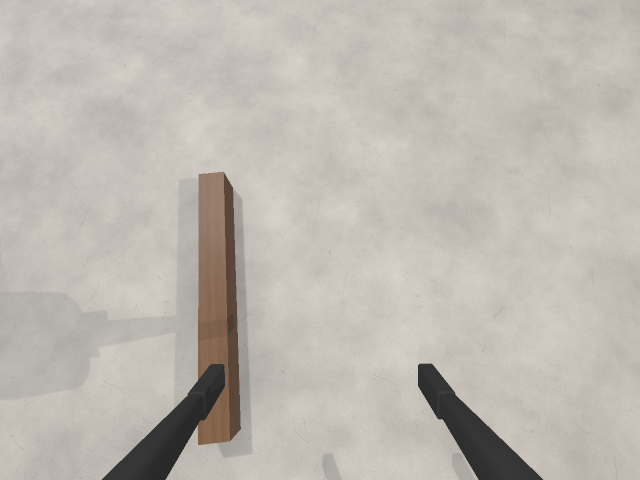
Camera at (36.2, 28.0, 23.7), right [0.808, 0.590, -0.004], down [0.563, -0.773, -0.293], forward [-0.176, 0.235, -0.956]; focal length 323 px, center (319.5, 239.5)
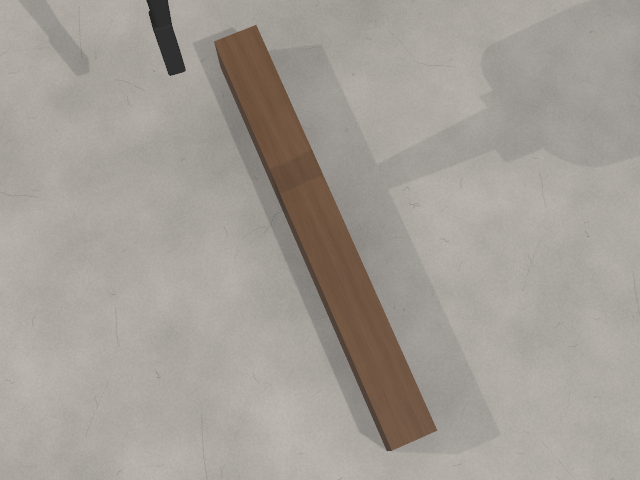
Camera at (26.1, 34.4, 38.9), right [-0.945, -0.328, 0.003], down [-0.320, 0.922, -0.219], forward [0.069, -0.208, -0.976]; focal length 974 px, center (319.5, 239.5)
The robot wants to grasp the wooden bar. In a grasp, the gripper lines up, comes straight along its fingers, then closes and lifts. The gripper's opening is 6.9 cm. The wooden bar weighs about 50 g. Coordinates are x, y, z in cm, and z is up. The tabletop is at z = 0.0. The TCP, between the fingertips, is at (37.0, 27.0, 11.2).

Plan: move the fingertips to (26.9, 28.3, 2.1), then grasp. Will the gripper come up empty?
No.

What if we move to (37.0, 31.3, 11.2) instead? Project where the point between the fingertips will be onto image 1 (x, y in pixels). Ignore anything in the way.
(386, 280)

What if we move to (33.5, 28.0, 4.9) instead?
(282, 310)

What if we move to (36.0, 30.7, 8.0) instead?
(349, 289)

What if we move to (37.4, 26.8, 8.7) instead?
(326, 378)
